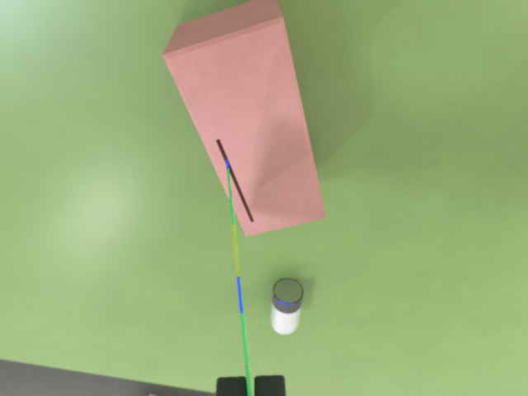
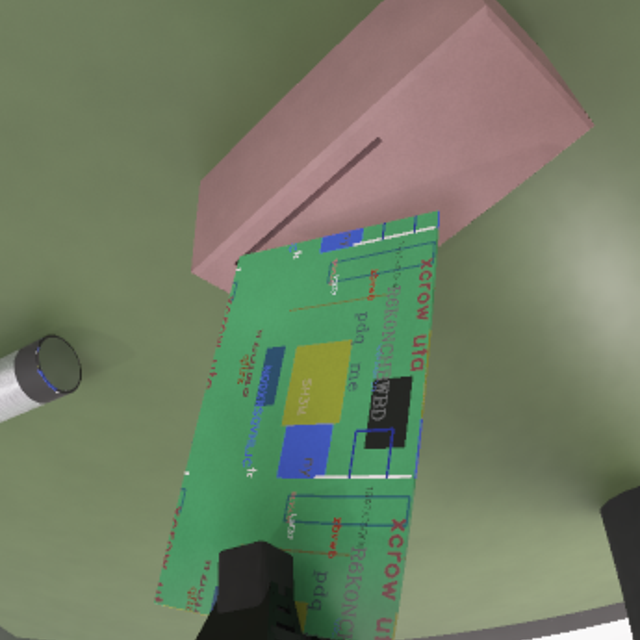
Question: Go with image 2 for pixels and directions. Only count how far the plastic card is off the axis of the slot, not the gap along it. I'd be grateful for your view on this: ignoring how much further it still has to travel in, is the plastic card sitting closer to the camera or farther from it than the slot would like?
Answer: closer
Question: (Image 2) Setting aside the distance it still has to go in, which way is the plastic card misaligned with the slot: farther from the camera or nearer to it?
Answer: Nearer
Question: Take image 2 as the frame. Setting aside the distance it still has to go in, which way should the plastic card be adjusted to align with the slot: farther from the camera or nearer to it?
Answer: Farther
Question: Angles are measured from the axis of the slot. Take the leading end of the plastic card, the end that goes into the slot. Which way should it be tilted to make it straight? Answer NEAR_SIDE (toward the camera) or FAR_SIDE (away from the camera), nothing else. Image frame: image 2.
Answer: FAR_SIDE
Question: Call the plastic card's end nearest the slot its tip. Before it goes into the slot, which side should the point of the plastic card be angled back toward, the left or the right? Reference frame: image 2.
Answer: It should be angled back toward the left.
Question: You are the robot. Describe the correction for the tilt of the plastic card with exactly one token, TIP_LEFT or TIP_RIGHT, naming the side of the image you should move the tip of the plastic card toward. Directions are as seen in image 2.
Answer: TIP_LEFT
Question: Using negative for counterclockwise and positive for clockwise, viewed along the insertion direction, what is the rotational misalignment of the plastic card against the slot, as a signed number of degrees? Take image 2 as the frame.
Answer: +15°
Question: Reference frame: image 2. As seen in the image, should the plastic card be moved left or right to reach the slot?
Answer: Left
